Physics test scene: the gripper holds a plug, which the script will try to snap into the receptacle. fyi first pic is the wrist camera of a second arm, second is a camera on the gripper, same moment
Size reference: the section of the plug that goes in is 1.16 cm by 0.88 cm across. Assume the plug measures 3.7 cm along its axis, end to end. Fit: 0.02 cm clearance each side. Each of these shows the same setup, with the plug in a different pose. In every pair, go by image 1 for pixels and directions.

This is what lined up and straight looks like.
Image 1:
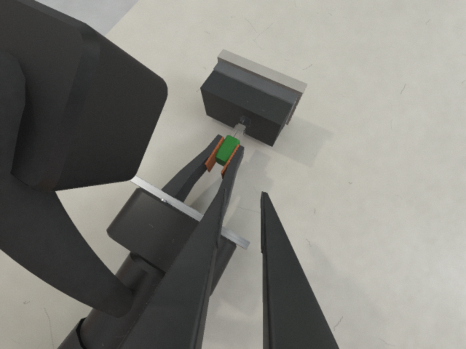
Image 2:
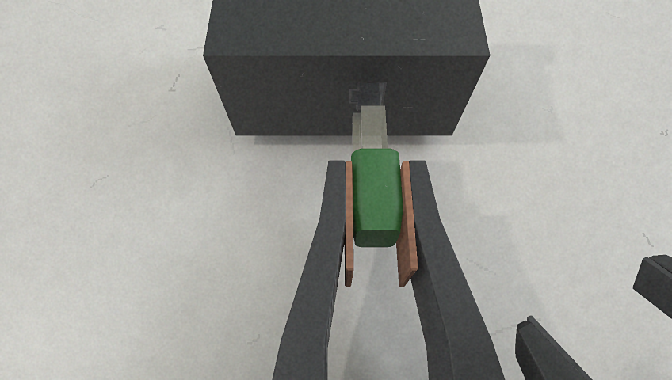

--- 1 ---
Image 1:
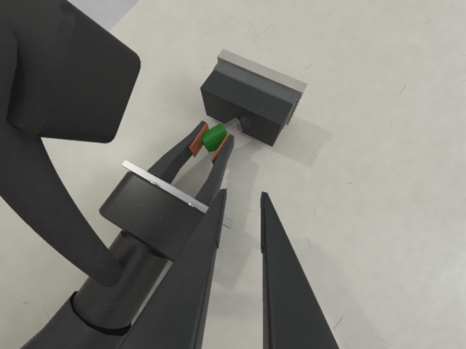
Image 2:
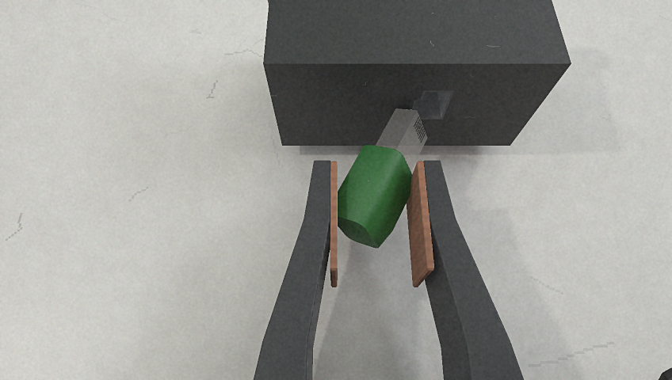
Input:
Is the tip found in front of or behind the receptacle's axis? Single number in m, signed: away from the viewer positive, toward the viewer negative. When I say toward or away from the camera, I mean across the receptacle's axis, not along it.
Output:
+0.005
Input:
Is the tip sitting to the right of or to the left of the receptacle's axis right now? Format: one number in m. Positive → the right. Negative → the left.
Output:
-0.004
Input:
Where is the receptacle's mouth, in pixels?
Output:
[246, 121]
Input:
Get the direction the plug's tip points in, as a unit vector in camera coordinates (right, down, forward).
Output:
[0.84, -0.53, 0.13]

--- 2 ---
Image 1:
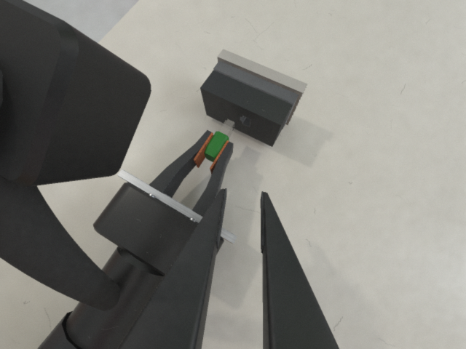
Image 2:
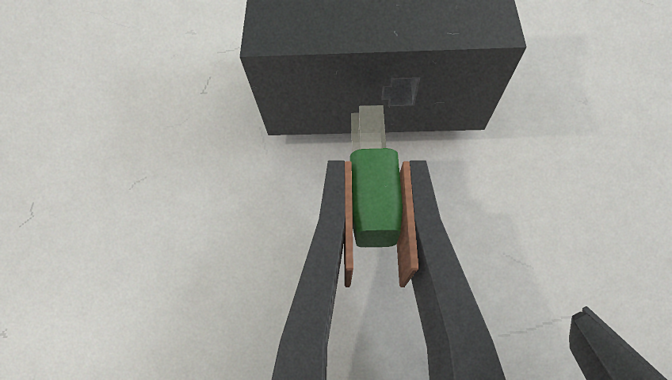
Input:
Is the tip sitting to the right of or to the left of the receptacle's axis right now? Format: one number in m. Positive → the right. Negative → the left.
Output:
-0.010
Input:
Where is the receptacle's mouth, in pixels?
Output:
[246, 121]
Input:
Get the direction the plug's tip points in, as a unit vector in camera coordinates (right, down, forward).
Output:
[0.48, -0.84, 0.25]

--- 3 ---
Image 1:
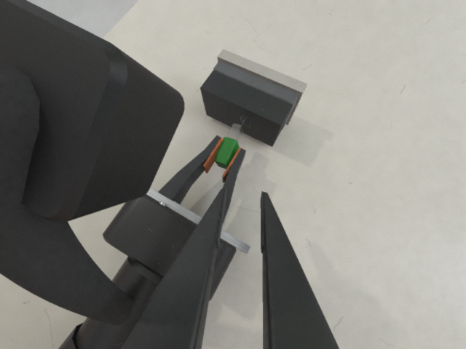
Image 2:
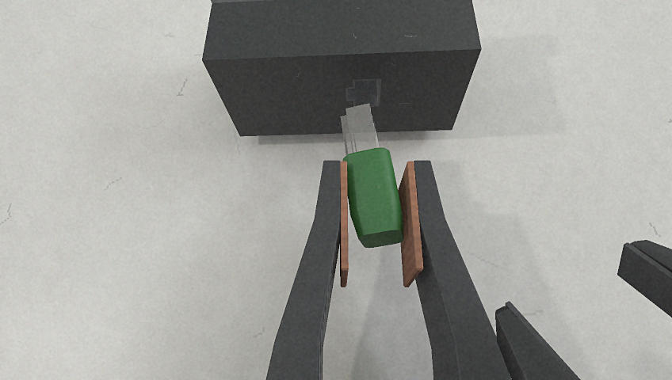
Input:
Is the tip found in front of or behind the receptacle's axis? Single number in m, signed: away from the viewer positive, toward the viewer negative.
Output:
-0.002
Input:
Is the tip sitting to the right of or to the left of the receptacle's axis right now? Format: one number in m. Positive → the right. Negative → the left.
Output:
-0.003
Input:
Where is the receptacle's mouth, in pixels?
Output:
[246, 121]
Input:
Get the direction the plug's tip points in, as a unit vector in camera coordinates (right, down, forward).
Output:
[0.38, -0.90, 0.23]
